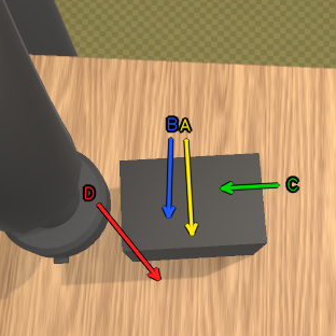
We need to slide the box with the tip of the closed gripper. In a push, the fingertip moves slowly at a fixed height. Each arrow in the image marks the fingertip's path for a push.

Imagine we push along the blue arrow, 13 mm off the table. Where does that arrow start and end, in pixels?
From (170, 139) to (168, 216)

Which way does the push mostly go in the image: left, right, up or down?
down

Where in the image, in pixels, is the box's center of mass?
(191, 211)

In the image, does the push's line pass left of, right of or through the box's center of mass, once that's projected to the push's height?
Left of it

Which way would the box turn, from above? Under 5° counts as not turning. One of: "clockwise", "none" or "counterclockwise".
counterclockwise
